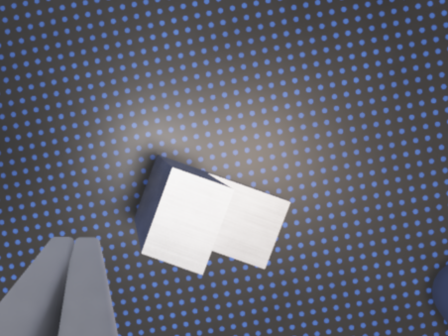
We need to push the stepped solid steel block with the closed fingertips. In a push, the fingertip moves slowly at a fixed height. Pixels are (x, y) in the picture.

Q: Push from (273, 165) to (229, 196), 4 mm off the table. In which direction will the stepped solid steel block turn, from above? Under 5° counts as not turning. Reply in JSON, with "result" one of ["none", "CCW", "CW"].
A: {"result": "CW"}
